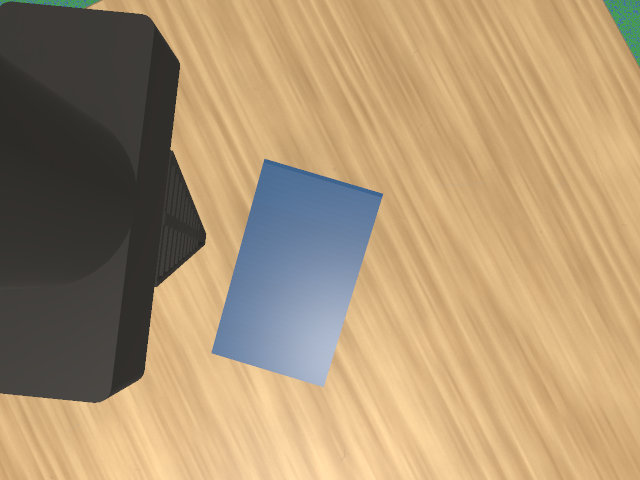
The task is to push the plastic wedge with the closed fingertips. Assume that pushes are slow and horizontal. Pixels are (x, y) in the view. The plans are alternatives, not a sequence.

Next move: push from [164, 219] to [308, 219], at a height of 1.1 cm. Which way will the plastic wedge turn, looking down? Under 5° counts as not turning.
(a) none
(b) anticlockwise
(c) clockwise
c

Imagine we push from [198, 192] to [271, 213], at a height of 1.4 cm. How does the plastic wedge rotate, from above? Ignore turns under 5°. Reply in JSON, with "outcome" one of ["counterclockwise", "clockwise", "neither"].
{"outcome": "clockwise"}

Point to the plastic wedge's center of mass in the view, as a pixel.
[302, 251]

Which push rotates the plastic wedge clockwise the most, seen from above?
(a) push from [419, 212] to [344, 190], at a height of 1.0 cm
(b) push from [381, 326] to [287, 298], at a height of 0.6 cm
(b)

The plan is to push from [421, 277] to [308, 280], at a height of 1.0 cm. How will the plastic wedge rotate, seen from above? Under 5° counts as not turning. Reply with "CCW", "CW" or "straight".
CW

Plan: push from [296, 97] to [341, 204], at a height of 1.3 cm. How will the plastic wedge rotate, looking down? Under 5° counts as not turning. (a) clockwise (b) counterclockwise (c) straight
a

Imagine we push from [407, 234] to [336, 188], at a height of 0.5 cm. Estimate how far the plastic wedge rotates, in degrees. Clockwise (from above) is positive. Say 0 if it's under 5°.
-26

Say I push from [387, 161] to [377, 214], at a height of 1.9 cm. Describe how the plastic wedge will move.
It slides, and turns clockwise by about 10° (seen from above).

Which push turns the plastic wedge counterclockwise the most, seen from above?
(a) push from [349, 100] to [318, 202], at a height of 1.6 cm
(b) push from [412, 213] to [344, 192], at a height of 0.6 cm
(b)

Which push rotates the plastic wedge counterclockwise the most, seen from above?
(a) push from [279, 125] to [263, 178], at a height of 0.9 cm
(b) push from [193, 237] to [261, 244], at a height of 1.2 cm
(a)
